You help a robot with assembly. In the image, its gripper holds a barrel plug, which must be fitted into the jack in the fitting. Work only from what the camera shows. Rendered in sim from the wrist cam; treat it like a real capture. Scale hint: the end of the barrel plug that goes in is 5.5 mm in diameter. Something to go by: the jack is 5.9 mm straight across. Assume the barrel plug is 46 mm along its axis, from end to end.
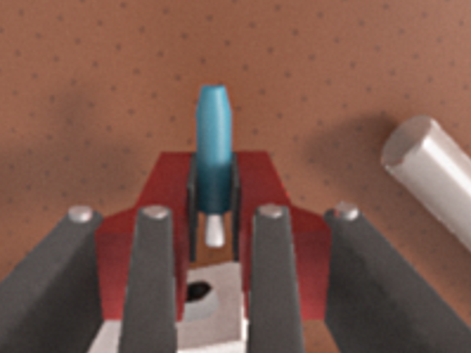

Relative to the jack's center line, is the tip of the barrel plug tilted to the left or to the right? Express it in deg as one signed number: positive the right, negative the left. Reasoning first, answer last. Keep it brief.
Tip at (214, 243)
30 mm back along its center line: (213, 144)
If it were straight, that would be at (187, 148)
The difference has a component of 26.6 px to the right
At about 3.69 px/mm, that's 26.6 / 3.69 = 7.2 mm
Its tail end leans asin(7.2 / 30) = 14° that way, so its tip points to the left
Answer: -14
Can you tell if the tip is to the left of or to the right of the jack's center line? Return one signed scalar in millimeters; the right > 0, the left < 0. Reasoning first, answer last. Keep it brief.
Tip at (214, 243), jack at (192, 292)
Gap along the axis ≈ 11.4 mm
Pushed straight in, it lands at (224, 276)
Its miss has a component of 34.8 px to the right
Scale that way ≈ 3.4 px/mm
Offset = 34.8 / 3.4 = 10.2 mm
Answer: 10.2
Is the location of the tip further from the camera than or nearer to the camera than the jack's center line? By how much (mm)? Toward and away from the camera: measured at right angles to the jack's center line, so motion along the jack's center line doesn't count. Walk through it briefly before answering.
Tip at (214, 243), jack at (192, 292)
Gap along the axis ≈ 11.4 mm
Pushed straight in, it lands at (224, 276)
Its miss has a component of 6.1 px further from the camera
Scale that way ≈ 1.74 px/mm
Offset = 6.1 / 1.74 = 3.5 mm
Answer: Further, 3.5 mm
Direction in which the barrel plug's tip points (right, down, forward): [0.02, 0.97, 0.23]
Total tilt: 14°
